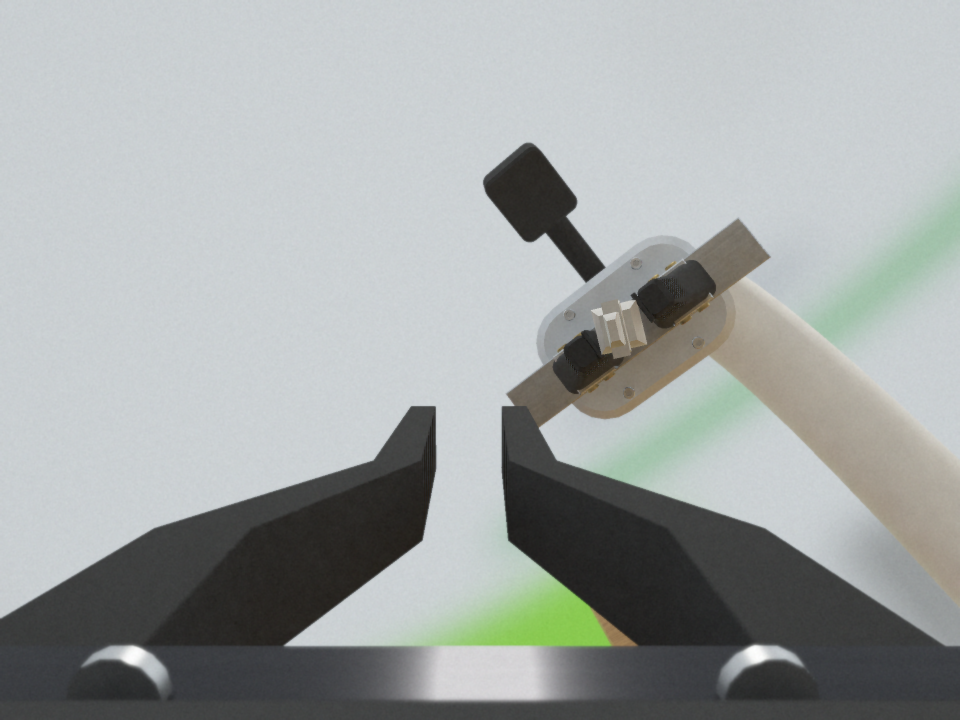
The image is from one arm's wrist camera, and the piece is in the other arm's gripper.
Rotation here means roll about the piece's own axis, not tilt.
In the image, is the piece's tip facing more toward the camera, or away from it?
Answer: toward
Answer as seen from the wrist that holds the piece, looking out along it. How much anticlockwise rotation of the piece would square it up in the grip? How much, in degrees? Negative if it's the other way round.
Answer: -23.9
